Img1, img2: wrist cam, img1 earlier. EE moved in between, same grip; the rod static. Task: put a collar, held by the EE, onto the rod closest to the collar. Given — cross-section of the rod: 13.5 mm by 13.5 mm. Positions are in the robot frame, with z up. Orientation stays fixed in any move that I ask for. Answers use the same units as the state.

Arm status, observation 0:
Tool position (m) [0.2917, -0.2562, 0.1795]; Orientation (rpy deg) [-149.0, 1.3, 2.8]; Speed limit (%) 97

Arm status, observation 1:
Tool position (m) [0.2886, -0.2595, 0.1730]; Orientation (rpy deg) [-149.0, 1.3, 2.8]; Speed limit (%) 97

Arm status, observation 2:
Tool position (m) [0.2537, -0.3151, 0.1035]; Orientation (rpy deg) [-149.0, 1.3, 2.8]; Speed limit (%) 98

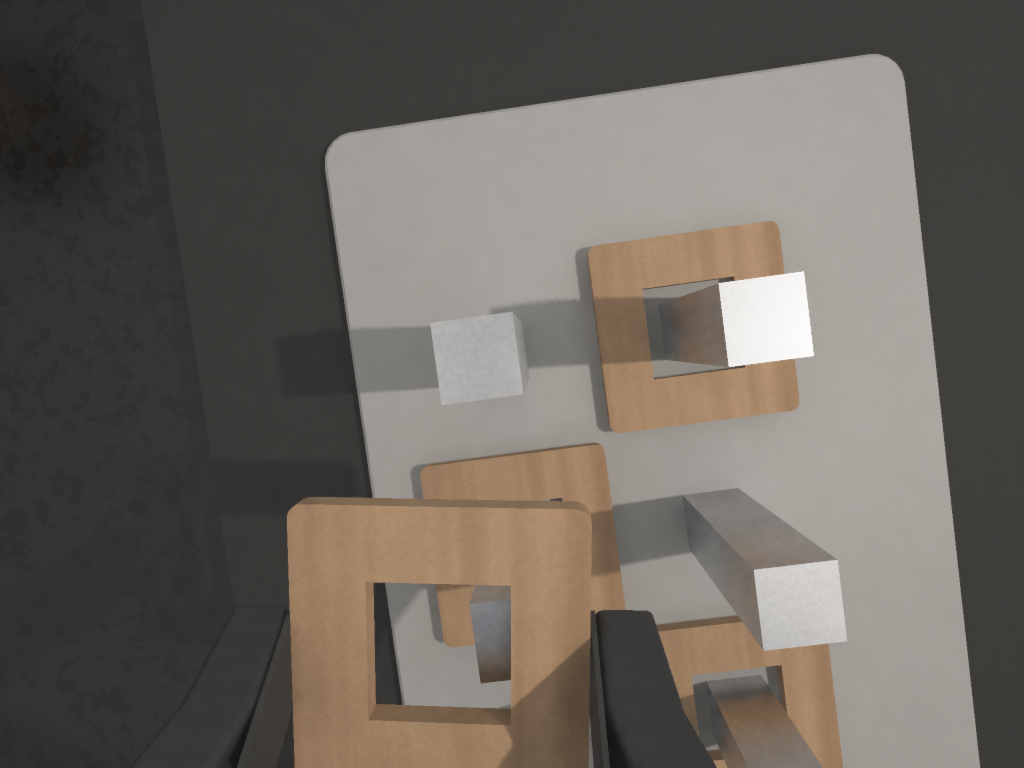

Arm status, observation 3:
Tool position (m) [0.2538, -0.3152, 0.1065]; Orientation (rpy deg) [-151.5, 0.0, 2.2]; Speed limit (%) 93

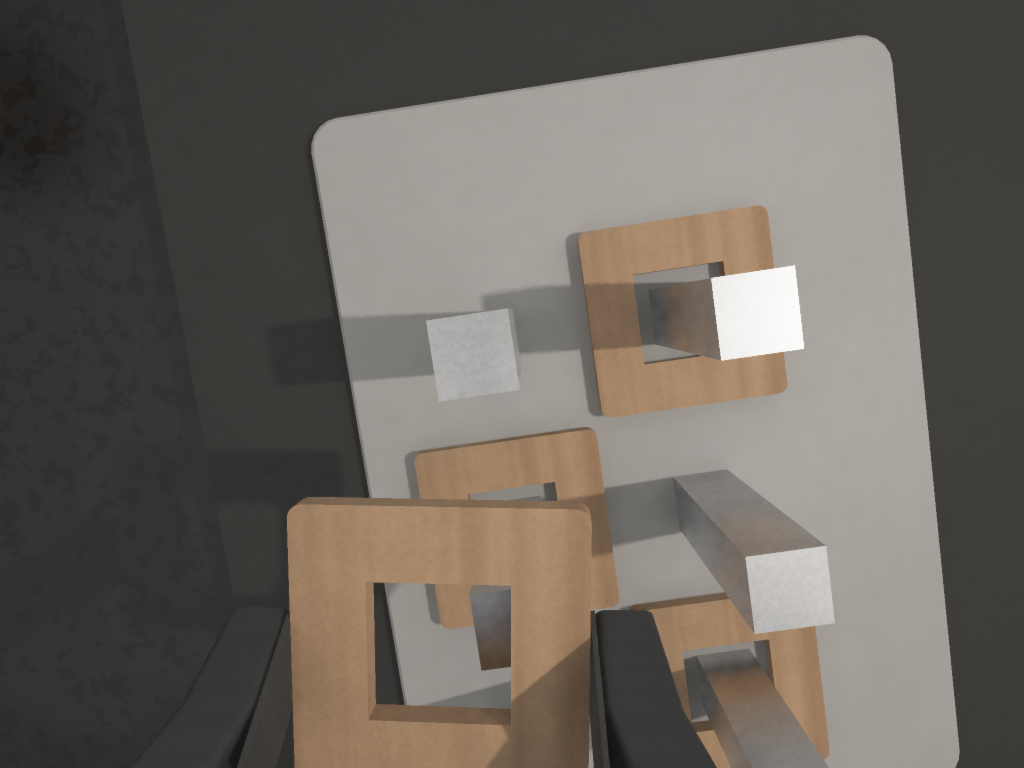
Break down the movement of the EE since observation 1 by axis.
[-0.0348, -0.0557, -0.0665]
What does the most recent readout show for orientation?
[-151.5, 0.0, 2.2]
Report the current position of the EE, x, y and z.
[0.2538, -0.3152, 0.1065]
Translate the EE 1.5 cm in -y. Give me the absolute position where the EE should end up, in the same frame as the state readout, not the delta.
[0.2538, -0.3302, 0.1065]
